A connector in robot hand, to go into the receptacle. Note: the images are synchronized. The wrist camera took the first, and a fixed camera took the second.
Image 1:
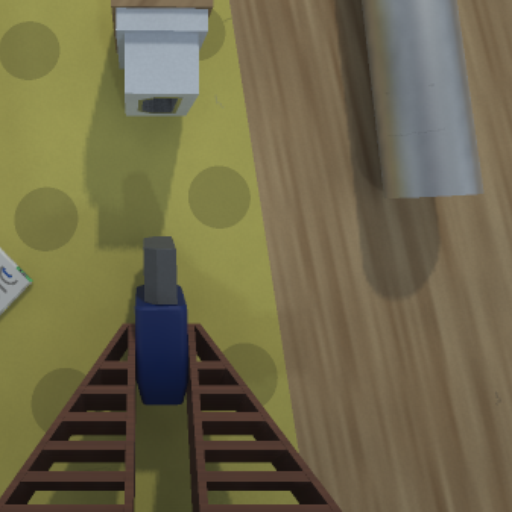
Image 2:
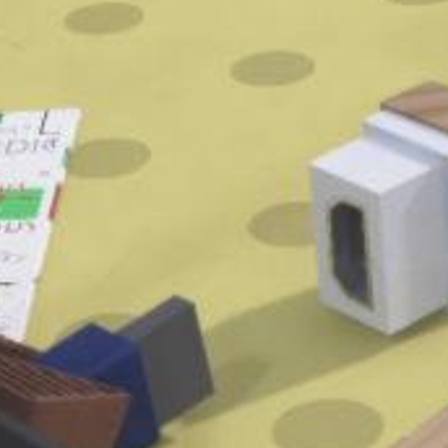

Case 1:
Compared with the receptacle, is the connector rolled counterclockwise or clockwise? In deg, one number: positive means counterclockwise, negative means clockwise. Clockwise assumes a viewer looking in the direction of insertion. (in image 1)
2
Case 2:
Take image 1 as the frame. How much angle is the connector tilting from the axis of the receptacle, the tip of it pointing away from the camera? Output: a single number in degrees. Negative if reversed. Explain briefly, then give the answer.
If it were straight, the connector would be seen about 95° from end-on
It's seen about 100° from end-on
Its rear end leans 100 - 95 = 5° farther from the camera, so its tip points closer to the camera
Answer: -5
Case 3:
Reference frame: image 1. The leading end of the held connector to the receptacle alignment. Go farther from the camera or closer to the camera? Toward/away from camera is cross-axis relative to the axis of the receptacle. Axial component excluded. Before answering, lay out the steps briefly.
Image 1: tip at (158, 241), receptacle at (158, 105)
Image 2: tip at (189, 340), receptacle at (348, 249)
Let g be the gap along the axis, d the offset away from image 1's camera, and s the offset to the right in image 1
s ≈ -0.1 mm
In image 1 it looks 35.0 mm out along the axis: 0.98 g + 0.21 d = 35.0
In image 2 it looks 1.5 mm across the axis (down is positive): 0.84 d + 0.54 s = 1.5
Solving: g = 35.3 mm, d = 1.8 mm
Answer: Closer
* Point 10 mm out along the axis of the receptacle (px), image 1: (158, 143)
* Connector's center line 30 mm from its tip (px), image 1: (161, 358)
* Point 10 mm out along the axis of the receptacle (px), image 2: (305, 271)
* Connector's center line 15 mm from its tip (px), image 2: (119, 385)
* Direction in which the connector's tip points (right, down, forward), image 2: [0.69, -0.49, 0.54]
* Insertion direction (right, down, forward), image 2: [0.71, -0.40, 0.58]
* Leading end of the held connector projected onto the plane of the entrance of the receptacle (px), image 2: (349, 259)
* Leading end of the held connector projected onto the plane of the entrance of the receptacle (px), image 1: (158, 107)
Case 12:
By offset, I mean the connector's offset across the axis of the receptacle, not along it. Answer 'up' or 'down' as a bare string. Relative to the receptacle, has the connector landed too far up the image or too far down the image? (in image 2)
down
